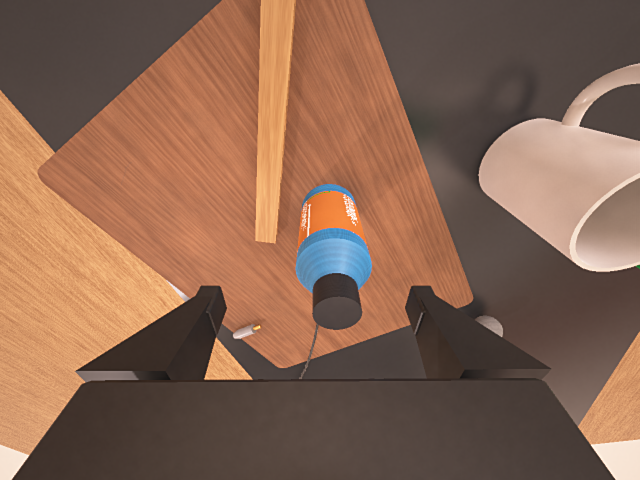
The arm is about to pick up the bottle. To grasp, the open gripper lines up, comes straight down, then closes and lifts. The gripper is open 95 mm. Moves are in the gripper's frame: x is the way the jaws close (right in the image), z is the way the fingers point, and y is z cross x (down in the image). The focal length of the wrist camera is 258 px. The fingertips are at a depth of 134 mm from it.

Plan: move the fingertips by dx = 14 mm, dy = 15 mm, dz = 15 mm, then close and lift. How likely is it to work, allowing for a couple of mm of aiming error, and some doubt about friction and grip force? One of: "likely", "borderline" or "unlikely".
likely

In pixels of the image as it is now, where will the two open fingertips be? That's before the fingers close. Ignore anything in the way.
[260, 296] and [418, 296]
